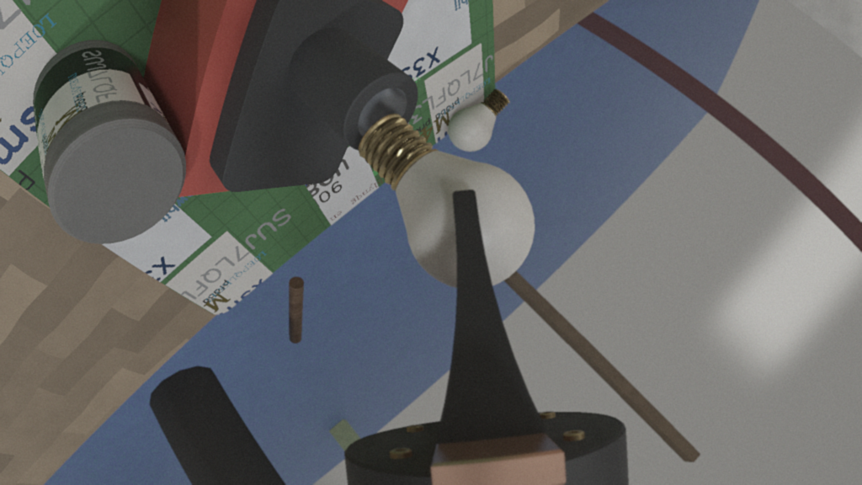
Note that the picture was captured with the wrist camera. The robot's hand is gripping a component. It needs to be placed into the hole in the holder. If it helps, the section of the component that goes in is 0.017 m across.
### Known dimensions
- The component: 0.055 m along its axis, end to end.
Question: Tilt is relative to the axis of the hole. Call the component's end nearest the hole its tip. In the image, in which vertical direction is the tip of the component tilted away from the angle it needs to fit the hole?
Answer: Up
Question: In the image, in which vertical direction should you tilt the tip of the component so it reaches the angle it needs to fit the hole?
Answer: Down
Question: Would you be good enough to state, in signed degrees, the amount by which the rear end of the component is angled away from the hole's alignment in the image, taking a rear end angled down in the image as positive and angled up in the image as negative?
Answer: +2°
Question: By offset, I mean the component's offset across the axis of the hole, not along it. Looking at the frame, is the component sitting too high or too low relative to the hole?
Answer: Too low
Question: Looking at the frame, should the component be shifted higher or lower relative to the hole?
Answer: Higher
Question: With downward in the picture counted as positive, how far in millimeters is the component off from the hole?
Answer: +5.2 mm
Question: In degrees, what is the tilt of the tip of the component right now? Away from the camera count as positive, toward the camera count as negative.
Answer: -11°
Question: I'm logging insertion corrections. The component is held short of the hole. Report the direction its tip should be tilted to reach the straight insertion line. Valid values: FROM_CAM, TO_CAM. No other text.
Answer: FROM_CAM
